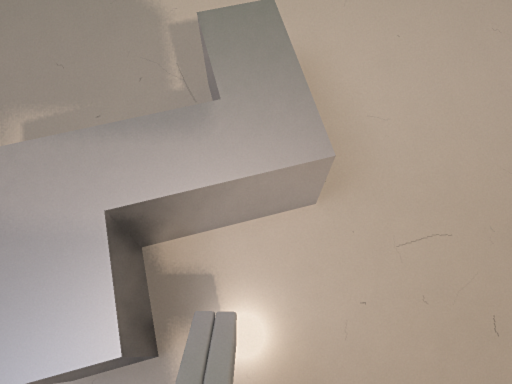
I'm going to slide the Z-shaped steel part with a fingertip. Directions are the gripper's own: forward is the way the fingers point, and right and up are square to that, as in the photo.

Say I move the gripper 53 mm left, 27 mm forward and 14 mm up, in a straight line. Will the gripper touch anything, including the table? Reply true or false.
true

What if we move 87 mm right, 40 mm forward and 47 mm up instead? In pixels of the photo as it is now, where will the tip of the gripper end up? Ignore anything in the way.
(490, 135)

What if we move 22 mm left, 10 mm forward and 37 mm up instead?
(134, 180)
